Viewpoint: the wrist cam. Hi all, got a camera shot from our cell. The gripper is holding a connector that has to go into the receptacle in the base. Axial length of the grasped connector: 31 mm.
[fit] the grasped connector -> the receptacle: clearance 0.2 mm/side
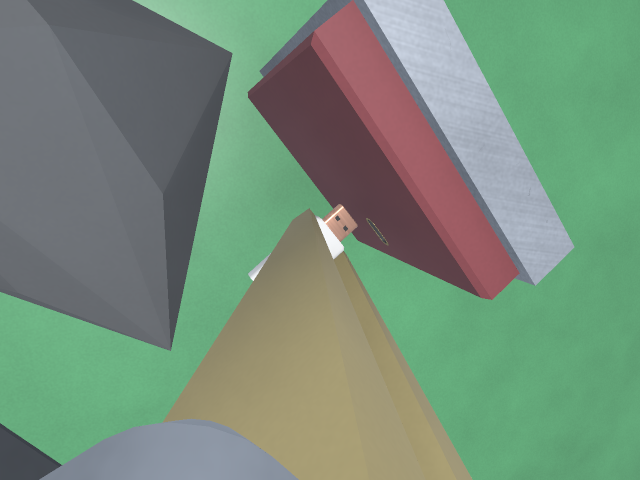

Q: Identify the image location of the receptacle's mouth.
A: (377, 231)
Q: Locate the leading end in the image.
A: (348, 214)
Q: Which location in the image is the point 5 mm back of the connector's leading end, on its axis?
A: (335, 226)
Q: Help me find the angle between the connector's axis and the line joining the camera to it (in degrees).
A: 78°
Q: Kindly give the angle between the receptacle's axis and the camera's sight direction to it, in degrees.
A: 77°
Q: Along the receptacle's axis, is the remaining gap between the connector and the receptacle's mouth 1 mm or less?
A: no
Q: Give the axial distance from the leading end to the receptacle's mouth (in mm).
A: 3.0 mm
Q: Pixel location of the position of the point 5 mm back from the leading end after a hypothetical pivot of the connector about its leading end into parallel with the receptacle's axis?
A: (335, 226)
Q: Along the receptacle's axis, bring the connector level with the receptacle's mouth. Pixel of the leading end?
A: (357, 207)
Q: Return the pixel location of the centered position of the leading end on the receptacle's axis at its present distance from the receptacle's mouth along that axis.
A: (369, 238)
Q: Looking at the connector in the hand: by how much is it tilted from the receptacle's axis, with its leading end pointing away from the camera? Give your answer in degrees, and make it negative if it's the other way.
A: 0
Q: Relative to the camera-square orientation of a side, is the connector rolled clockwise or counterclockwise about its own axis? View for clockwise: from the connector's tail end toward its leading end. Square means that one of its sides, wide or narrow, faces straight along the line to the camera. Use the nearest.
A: clockwise
